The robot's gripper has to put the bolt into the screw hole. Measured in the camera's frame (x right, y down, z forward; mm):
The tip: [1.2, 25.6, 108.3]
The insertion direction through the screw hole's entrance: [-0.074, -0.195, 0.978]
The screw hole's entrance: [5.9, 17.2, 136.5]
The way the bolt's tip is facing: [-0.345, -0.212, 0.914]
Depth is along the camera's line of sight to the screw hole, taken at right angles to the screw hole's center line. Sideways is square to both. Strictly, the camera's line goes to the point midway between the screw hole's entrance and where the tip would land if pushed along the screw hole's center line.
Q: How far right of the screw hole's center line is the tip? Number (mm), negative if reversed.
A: -7.4
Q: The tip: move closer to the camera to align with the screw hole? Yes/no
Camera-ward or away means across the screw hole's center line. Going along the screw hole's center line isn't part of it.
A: Yes
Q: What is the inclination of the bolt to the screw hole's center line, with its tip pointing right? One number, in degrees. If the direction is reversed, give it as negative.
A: -15
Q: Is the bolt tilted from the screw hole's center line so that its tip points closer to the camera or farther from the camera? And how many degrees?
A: Closer, 6°
